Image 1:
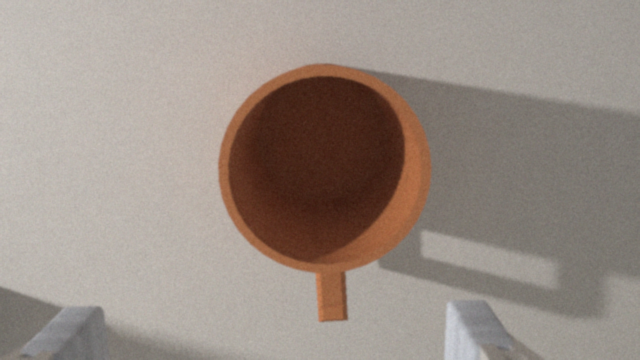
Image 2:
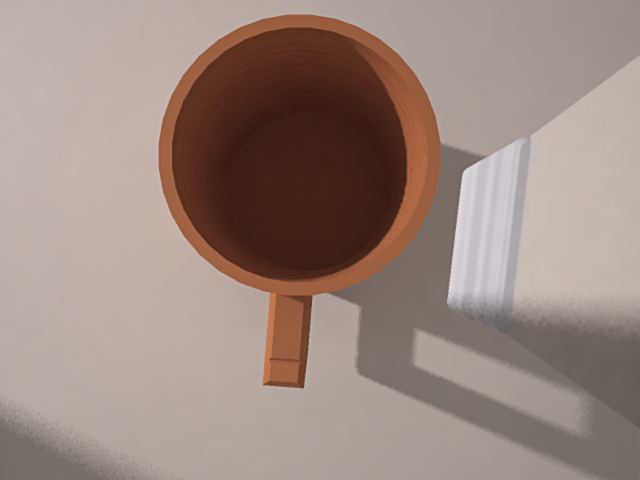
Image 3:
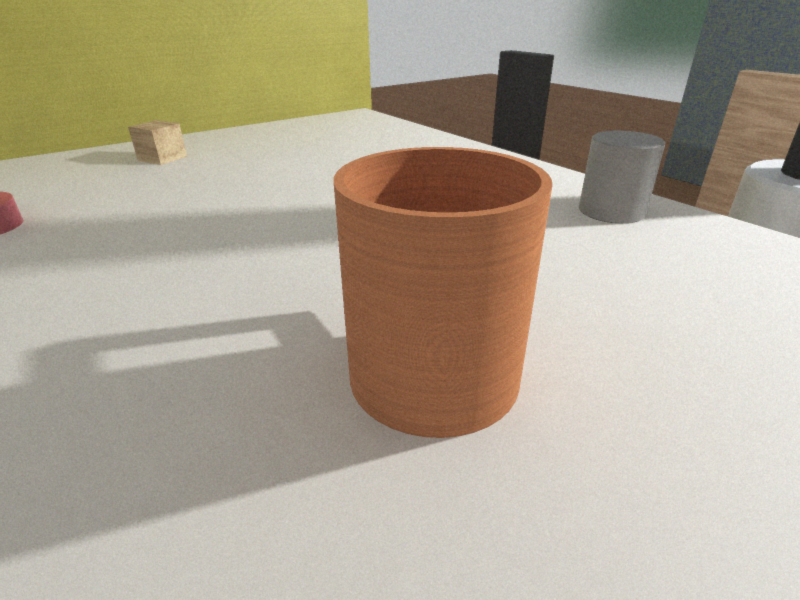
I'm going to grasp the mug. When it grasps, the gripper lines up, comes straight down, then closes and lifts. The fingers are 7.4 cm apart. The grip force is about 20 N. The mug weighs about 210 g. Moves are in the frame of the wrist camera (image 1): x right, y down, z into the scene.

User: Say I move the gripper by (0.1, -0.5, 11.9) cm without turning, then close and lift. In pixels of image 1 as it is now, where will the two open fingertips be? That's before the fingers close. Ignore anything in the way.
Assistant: (220, 247) and (380, 244)

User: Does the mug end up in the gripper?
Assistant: Yes.

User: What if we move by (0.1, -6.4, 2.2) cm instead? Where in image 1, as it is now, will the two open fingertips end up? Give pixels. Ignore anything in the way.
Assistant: (149, 74) and (429, 70)

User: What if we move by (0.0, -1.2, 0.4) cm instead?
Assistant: (116, 284) and (440, 279)
